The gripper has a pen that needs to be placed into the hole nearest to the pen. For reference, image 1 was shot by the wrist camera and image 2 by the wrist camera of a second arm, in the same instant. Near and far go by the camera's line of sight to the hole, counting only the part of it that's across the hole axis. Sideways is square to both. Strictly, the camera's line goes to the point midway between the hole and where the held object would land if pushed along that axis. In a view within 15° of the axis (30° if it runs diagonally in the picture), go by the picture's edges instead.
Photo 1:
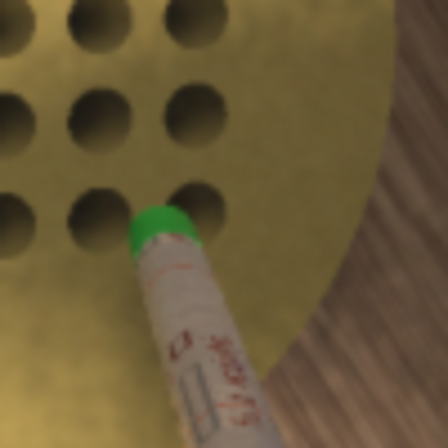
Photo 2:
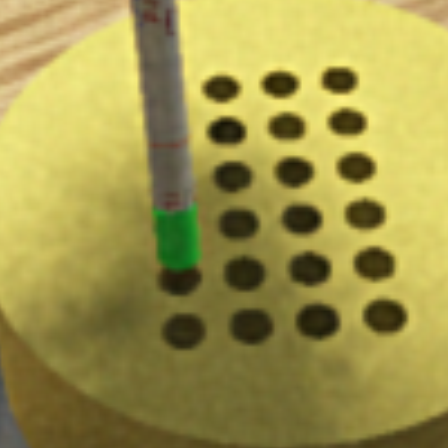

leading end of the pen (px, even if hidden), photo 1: [160, 235]
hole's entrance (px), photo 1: [100, 220]
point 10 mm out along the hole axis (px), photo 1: [134, 240]
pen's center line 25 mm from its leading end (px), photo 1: [184, 304]
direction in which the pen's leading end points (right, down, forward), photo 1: [0.11, -0.14, 0.98]
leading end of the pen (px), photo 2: [179, 261]
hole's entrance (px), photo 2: [179, 278]
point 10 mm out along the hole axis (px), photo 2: [177, 241]
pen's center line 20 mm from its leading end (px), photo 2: [169, 157]
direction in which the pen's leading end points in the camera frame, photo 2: [0.08, 0.84, 0.54]
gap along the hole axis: 8.9 mm
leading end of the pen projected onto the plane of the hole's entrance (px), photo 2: [181, 294]
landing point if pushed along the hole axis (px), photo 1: [129, 217]

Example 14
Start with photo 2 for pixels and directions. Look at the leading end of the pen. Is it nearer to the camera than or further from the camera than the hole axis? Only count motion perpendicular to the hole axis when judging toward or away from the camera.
nearer

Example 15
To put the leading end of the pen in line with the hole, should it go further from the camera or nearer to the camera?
further

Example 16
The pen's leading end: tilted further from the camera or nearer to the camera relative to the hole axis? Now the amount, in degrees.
17.3° nearer

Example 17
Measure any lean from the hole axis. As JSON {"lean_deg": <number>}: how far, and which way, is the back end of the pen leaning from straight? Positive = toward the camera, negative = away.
{"lean_deg": -17.3}

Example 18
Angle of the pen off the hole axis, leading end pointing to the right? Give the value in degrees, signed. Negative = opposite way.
2.6

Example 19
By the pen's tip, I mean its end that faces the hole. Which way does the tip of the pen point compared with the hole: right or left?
Right

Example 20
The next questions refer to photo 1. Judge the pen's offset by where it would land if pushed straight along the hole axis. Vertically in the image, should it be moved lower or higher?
Lower

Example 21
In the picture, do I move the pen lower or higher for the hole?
Move it lower in the picture.
